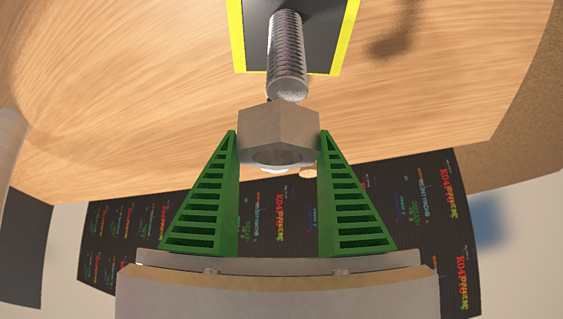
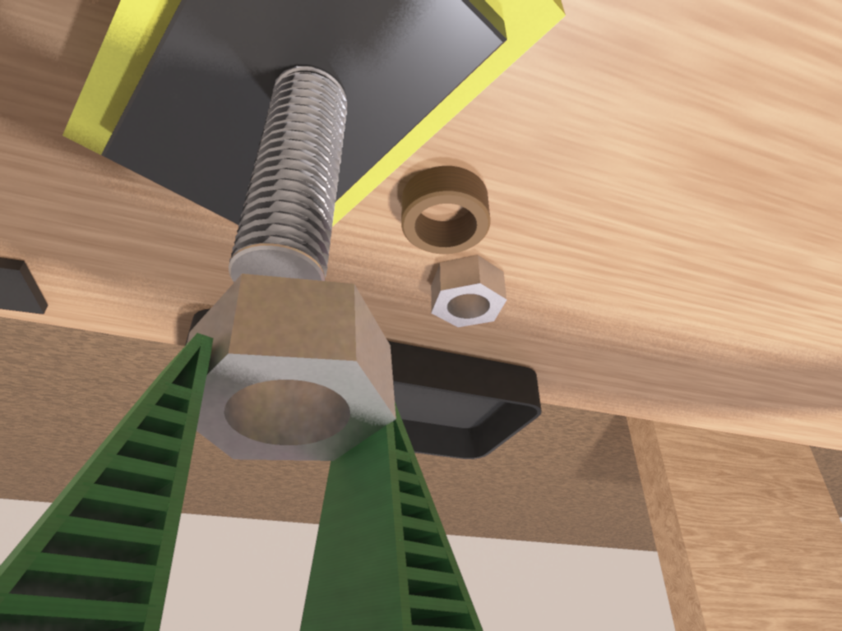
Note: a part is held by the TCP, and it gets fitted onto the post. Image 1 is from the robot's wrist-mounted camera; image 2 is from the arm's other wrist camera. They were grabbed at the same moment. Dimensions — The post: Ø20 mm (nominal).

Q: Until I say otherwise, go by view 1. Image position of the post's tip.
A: [287, 92]
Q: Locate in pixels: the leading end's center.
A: [277, 120]
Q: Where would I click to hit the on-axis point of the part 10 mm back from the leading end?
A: [277, 142]
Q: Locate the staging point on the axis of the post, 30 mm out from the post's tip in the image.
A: [288, 150]
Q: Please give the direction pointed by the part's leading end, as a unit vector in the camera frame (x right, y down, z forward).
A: [-0.01, -0.95, 0.31]
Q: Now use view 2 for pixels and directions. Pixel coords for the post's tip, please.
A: [277, 279]
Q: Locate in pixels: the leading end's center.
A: [294, 337]
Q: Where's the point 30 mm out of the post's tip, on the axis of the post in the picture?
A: [251, 415]
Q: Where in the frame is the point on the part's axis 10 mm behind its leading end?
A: [291, 381]
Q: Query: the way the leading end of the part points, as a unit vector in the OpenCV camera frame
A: [-0.10, -0.75, 0.66]
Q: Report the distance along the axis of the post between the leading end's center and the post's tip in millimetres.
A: 14 mm
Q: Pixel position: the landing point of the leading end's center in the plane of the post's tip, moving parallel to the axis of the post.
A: [303, 280]
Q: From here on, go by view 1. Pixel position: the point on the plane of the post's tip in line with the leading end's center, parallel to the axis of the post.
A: [278, 96]
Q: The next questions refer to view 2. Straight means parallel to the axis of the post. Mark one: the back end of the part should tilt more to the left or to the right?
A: left
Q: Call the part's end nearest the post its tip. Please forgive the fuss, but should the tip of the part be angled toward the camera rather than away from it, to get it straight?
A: Yes
